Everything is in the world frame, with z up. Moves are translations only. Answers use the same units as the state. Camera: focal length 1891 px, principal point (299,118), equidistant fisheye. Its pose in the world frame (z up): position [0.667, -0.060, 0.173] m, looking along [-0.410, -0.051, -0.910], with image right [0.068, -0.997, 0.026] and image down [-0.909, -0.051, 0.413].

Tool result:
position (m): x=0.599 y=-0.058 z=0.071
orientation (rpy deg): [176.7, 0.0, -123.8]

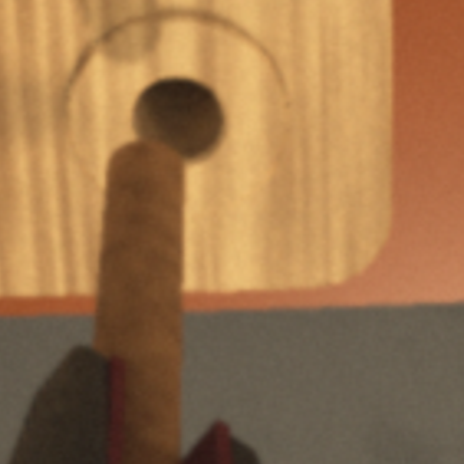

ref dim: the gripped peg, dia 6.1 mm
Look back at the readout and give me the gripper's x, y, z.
x=0.599 y=-0.058 z=0.071
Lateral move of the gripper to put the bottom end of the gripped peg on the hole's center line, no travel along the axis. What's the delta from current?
x=0.000 y=-0.002 z=0.000
